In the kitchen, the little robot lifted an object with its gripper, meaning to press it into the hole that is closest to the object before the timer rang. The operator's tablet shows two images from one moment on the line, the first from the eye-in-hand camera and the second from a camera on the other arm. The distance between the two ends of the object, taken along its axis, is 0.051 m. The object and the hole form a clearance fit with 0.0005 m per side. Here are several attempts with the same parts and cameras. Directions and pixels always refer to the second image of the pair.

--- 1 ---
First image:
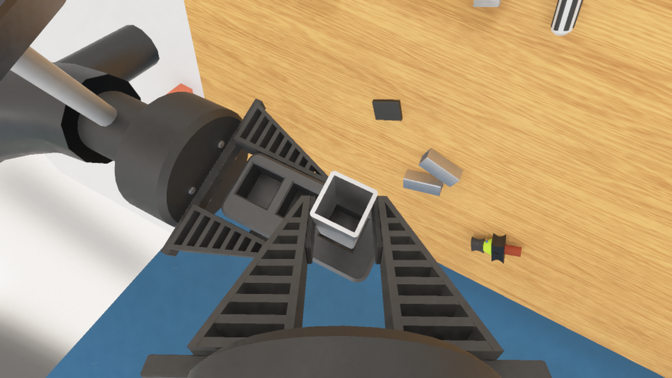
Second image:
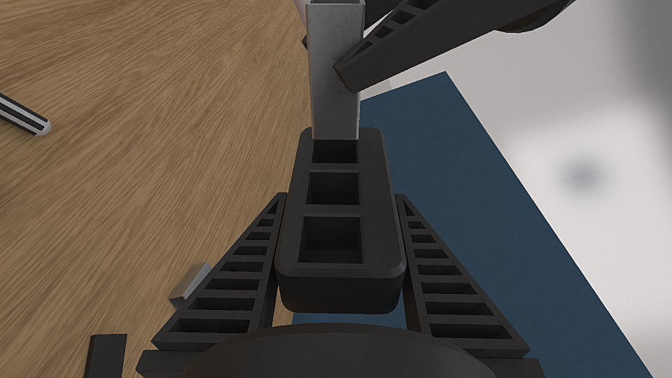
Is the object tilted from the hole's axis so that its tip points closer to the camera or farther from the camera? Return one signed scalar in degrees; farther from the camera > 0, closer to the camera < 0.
0.5

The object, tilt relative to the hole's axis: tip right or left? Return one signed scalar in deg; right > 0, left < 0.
0.0

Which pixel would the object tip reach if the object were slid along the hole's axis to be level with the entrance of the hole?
[335, 149]

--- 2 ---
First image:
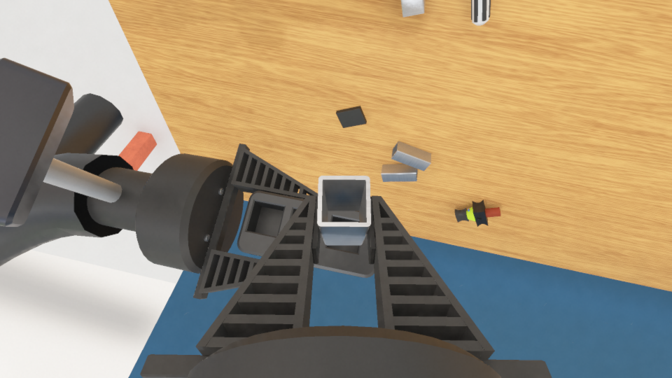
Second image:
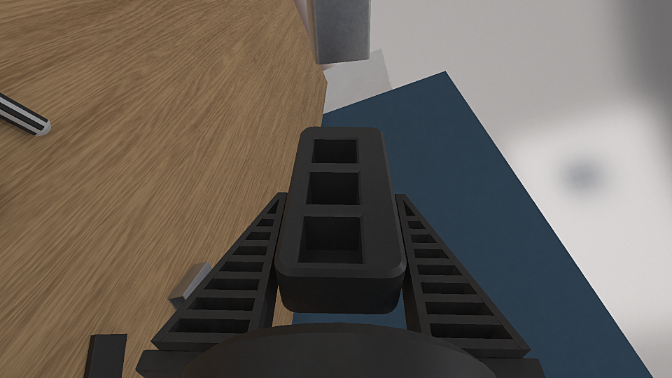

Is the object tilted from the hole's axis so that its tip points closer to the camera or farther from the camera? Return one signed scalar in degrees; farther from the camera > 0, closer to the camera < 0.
0.1

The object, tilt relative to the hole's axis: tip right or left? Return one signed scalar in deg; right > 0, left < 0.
2.5

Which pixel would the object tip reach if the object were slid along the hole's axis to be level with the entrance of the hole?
[338, 150]

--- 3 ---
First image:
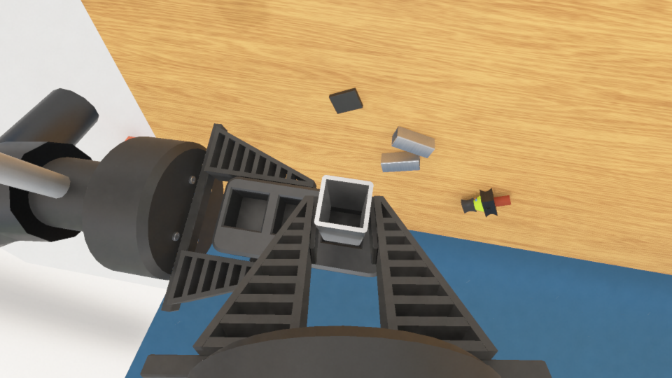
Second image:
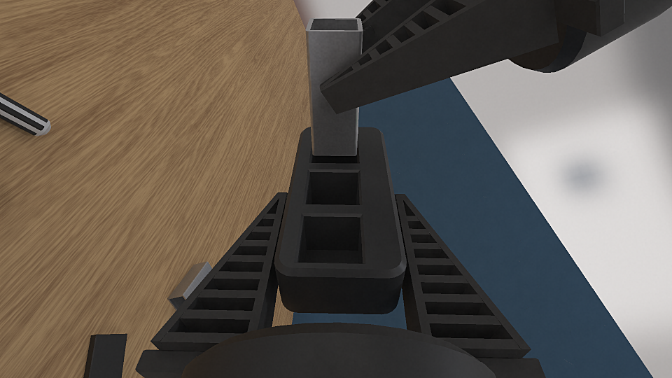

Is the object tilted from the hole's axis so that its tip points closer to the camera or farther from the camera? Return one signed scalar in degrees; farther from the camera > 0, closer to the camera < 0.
-0.1

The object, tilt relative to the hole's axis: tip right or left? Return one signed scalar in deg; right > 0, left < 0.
0.0

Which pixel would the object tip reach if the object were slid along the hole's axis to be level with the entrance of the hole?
[335, 149]
